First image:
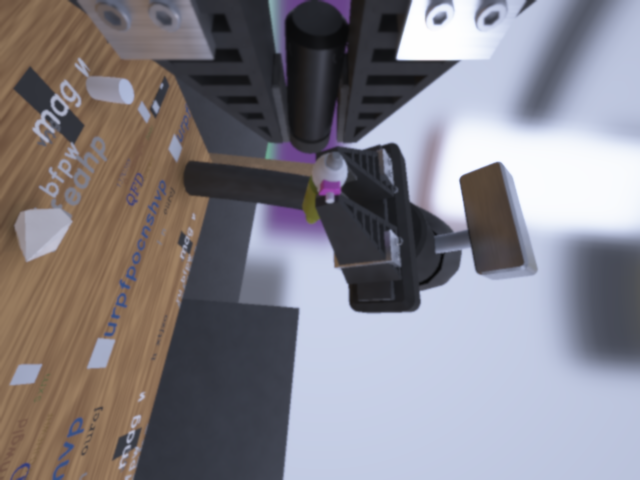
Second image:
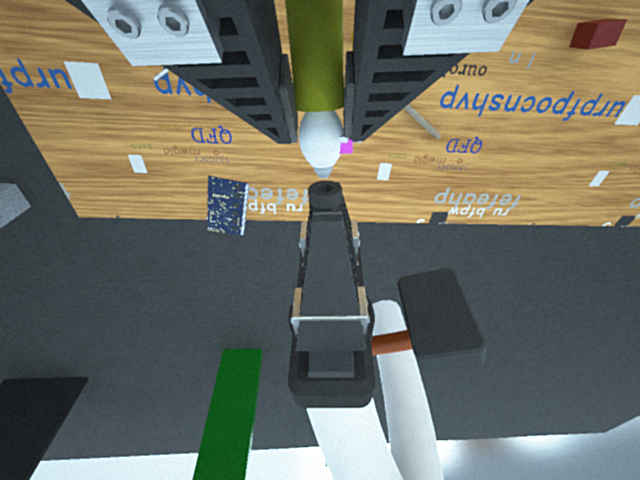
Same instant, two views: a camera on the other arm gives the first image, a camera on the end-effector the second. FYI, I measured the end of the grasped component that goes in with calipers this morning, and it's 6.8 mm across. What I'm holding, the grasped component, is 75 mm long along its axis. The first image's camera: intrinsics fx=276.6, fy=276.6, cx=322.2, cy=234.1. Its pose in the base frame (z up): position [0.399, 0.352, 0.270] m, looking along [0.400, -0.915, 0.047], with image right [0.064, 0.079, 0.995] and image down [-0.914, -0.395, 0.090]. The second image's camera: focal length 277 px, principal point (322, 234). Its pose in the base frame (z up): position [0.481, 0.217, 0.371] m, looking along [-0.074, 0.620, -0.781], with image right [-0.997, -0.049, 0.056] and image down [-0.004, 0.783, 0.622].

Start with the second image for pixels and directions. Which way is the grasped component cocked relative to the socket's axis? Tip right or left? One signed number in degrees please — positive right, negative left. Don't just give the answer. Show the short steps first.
Tip at (323, 177)
50 mm back along its center line: (314, 2)
If it were straight, that would be at (316, 0)
The difference has a component of 2.5 px left
At about 3.74 px/mm, that's 2.5 / 3.74 = 0.7 mm
Its tail end leans asin(0.7 / 50) = 1° that way, so its tip points right
Answer: 1

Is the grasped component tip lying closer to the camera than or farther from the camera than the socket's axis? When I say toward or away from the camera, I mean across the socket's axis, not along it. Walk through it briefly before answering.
The second image: tip at (323, 177), socket at (324, 187)
The first image: tip at (336, 155), socket at (309, 136)
Let g be the gap along the axis, d the offset away from the second image's camera, and s the offset to the right in the second image
s ≈ -0.3 mm
In the second image it looks 4.0 mm out along the axis: 0.88 g + 0.47 d = 4.0
In the first image it looks 11.4 mm across the axis (right is positive): -1.0 d + 0.02 s = 11.4
Solving: g = 10.6 mm, d = -11.4 mm
Answer: Closer

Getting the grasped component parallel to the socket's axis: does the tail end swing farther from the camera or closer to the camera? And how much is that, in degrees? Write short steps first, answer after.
If it were straight, the grasped component would be seen about 64° from end-on
It's seen about 69° from end-on
Its tail end leans 69 - 64 = 5° farther from the camera, so its tip points closer to the camera
Answer: 5° closer
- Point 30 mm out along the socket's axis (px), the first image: (306, 178)
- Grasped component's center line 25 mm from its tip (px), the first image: (325, 184)
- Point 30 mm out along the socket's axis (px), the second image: (321, 113)
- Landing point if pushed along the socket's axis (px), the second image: (324, 201)
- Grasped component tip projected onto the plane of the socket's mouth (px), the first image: (340, 138)
